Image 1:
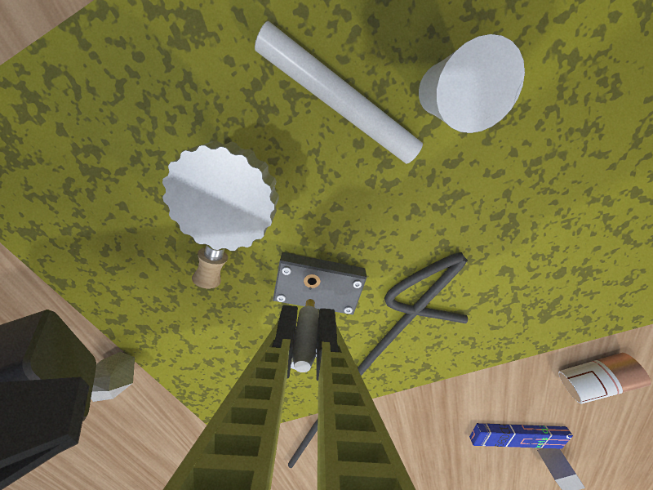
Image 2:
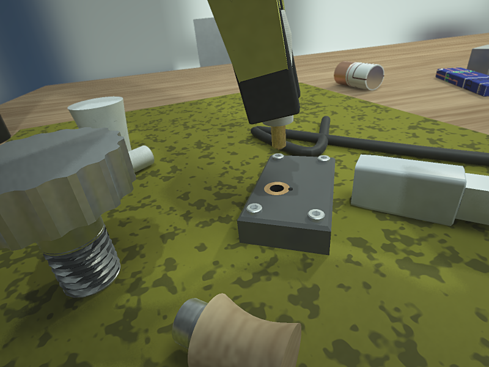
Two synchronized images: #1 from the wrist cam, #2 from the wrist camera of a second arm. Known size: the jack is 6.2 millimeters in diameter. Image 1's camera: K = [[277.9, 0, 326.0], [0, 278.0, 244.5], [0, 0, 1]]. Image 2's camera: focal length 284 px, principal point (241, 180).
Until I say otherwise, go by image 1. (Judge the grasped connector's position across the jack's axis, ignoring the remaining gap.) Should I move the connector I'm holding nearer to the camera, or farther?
I should move it nearer.

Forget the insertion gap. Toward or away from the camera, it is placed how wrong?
Too far away from the camera

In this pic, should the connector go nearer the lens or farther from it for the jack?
Nearer

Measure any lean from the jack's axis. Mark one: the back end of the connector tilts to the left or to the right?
left
